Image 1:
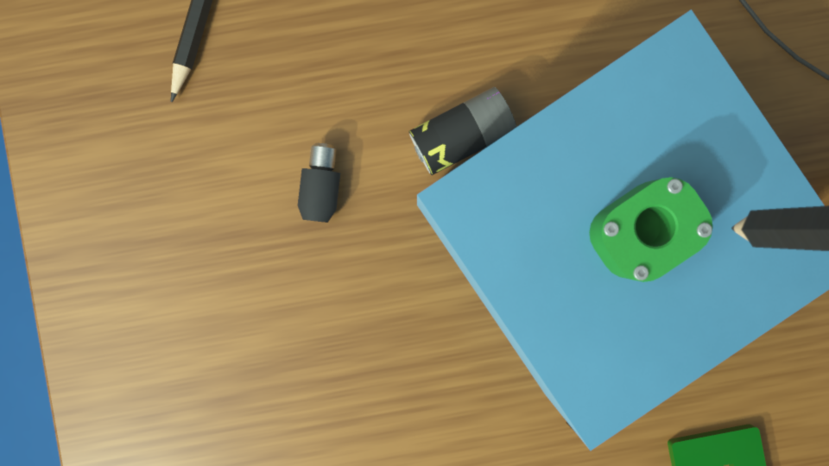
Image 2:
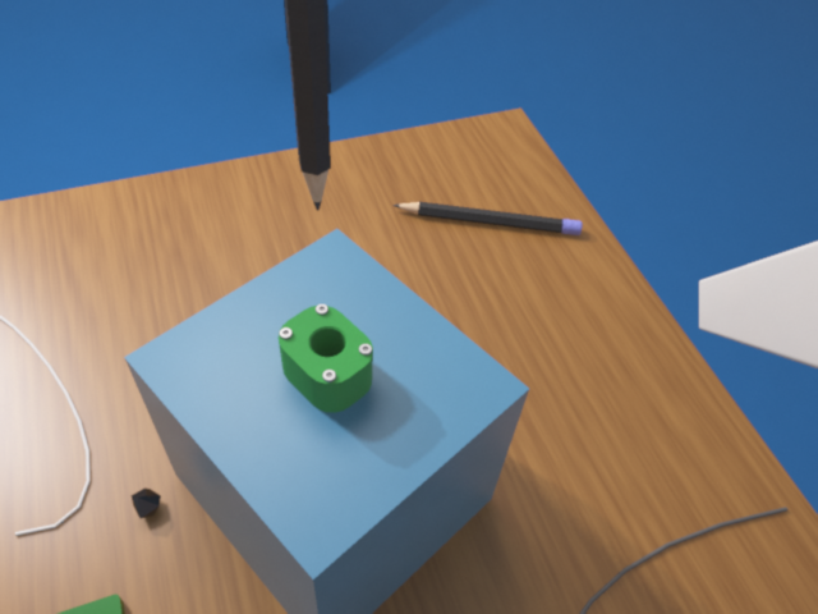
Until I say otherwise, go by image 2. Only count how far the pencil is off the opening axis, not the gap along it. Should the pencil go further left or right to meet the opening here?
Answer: right
